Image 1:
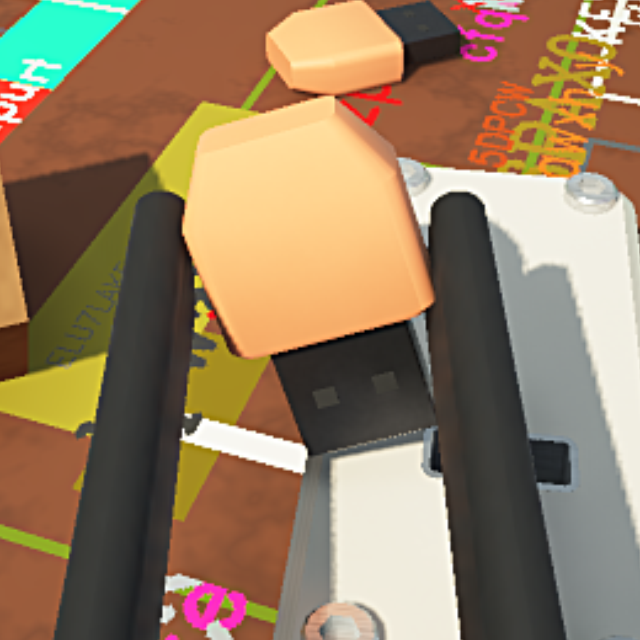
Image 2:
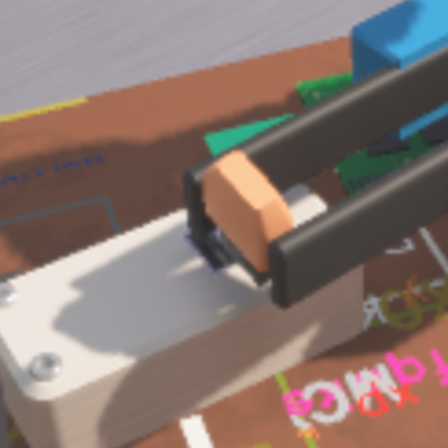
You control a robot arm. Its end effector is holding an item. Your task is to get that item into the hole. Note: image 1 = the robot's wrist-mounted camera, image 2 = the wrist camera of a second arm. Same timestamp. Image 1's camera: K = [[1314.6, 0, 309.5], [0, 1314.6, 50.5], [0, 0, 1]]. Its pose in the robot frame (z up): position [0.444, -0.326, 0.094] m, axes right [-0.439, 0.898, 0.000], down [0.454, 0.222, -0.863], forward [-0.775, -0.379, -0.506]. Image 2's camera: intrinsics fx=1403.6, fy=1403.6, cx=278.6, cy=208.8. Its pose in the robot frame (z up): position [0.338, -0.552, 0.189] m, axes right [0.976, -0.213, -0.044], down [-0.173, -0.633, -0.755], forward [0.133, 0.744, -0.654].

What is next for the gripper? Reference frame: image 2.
Swing the item's back end 20 degrees away from the viewer, pivoting on its tip. Twist it 8 degrees clockwise, as seen from its back end. Move the item 0.71 cm to the left and 0.92 cm away from the viewer. Then guide it straight in.
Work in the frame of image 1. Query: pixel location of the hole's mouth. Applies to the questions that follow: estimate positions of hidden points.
[500, 457]
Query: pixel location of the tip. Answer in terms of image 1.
[374, 427]
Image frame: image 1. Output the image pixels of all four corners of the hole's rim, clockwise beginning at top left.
[432, 428], [569, 443], [571, 486], [429, 471]
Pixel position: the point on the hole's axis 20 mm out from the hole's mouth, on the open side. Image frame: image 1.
[517, 287]
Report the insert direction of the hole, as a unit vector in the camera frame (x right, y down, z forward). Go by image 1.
[0.00, 0.86, 0.51]
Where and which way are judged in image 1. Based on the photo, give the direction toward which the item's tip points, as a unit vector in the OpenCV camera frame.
[0.30, 0.90, 0.32]
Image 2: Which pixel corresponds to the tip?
[249, 259]
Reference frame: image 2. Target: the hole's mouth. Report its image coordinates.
[211, 248]
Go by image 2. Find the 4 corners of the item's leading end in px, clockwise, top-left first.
[220, 244], [239, 231], [278, 275], [259, 288]
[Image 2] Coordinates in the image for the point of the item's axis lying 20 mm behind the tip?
[248, 209]
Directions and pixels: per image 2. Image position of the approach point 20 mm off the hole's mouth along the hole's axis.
[203, 170]
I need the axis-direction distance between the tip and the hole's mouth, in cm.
0.46
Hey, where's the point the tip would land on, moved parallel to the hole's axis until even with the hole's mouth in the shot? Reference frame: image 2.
[250, 277]
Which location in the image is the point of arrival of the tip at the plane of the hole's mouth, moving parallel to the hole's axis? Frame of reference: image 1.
[372, 464]
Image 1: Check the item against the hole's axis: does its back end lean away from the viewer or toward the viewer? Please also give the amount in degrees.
8 degrees away
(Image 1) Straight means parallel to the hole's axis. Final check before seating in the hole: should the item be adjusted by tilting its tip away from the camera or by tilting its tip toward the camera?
It should be adjusted by tilting its tip 8° away from the camera.
